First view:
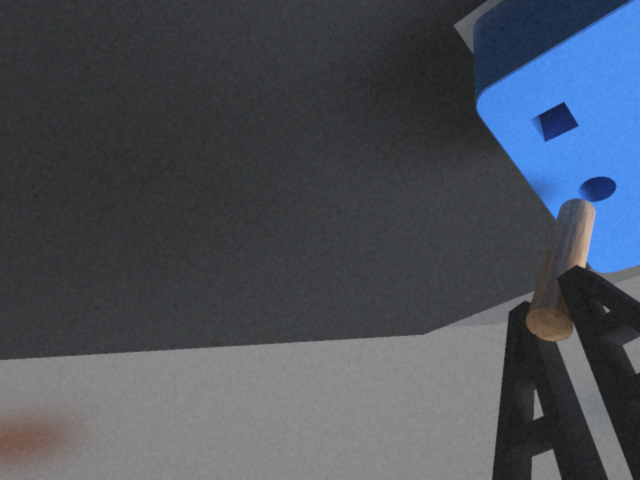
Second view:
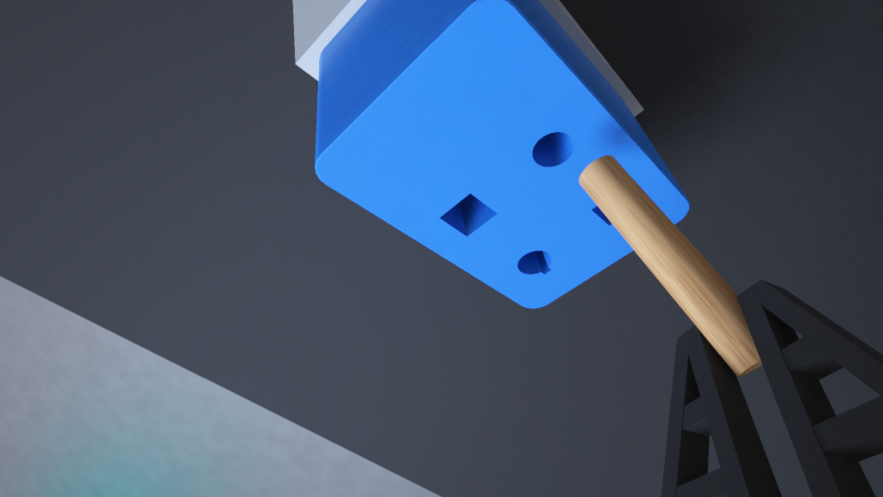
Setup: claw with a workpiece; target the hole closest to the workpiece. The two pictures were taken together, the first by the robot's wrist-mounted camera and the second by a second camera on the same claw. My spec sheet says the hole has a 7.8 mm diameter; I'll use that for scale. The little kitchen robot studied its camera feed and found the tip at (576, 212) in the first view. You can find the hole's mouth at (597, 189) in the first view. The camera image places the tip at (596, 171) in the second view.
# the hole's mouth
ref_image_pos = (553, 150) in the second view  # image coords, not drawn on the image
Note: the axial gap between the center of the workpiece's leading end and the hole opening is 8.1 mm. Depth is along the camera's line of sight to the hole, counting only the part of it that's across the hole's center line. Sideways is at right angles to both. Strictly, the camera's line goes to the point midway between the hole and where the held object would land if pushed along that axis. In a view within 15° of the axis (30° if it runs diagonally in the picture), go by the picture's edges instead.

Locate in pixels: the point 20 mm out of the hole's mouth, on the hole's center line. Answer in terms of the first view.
(616, 252)
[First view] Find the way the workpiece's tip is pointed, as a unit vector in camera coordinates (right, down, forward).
[0.51, -0.53, 0.68]
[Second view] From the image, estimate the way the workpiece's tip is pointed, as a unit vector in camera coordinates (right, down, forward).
[-0.44, -0.74, 0.51]
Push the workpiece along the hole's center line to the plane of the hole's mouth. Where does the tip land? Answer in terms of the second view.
(582, 143)
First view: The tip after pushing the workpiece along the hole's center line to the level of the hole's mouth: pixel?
(571, 189)
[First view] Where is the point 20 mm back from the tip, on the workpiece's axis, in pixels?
(564, 262)
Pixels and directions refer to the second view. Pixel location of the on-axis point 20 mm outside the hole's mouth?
(586, 225)
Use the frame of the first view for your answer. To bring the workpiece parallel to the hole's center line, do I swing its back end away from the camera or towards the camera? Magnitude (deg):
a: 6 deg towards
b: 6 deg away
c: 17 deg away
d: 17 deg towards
c
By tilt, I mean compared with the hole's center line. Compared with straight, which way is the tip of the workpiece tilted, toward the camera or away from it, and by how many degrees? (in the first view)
Away from the camera, 17°
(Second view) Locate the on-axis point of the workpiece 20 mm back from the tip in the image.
(672, 258)
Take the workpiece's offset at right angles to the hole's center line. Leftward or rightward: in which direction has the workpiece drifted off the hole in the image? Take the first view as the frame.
Leftward
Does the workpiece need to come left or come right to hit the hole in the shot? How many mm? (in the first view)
Right, 5.0 mm
